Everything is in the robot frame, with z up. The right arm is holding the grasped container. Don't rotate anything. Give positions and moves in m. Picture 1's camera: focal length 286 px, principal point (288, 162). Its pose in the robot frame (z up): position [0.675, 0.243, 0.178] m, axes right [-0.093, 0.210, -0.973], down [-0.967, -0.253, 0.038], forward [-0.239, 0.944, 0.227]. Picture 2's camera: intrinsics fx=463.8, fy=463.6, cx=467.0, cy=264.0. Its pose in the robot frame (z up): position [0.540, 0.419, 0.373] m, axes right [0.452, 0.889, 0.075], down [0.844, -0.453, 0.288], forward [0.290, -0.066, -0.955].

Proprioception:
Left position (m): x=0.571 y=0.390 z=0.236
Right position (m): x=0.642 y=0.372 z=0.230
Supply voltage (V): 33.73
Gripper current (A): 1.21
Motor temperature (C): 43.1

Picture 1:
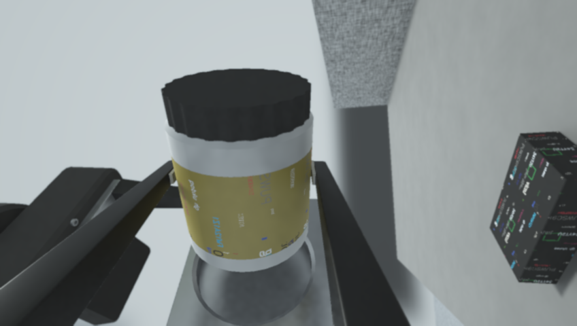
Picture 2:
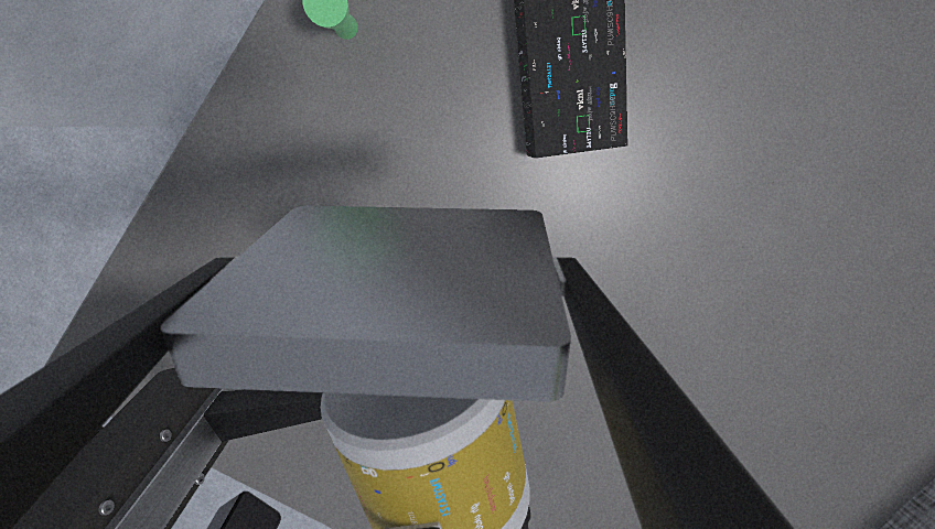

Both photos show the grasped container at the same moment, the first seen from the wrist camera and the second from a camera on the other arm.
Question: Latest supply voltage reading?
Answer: 33.73 V
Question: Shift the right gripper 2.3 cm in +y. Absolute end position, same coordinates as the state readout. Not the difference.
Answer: x=0.642 y=0.395 z=0.230
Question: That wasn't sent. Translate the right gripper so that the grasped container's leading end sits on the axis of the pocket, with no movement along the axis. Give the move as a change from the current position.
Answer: x=-0.002 y=-0.004 z=-0.001
